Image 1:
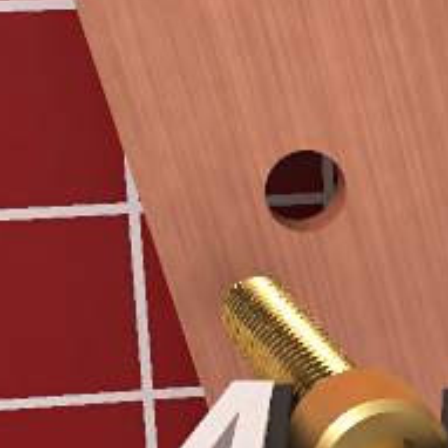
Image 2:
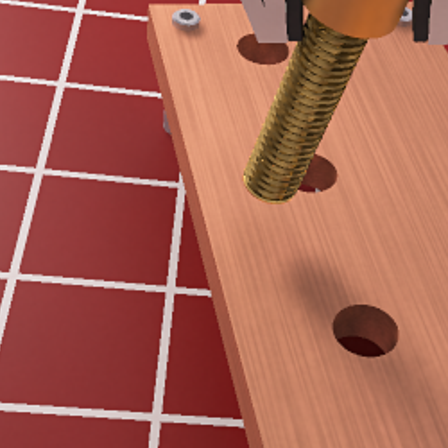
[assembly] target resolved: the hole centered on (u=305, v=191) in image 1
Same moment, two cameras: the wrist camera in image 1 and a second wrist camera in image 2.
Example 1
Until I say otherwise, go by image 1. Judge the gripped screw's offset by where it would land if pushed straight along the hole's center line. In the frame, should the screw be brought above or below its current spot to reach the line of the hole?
Above

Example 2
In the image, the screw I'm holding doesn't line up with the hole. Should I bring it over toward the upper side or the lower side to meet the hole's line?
upper

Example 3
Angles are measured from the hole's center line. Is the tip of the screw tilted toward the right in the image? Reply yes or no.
no

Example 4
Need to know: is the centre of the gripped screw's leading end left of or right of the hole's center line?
left

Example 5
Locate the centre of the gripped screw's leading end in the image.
x=256, y=310

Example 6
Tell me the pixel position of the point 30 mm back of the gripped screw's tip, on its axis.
x=343, y=421

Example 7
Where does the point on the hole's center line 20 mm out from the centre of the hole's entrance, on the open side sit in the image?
x=331, y=229

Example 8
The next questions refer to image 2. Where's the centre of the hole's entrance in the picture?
x=308, y=172

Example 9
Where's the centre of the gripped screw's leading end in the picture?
x=269, y=183

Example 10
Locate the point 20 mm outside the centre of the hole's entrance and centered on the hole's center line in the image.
x=329, y=65

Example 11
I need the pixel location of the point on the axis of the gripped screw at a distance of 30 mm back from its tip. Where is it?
x=340, y=21

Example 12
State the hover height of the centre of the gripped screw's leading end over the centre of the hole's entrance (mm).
7.0 mm

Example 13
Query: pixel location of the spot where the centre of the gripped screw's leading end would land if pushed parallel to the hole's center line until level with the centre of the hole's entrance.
x=263, y=219

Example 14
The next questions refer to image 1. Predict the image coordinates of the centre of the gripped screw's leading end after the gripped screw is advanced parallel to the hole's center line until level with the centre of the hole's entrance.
x=250, y=294

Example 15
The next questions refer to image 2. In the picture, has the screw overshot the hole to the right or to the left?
It has overshot to the left.

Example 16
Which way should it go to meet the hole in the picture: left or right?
Right
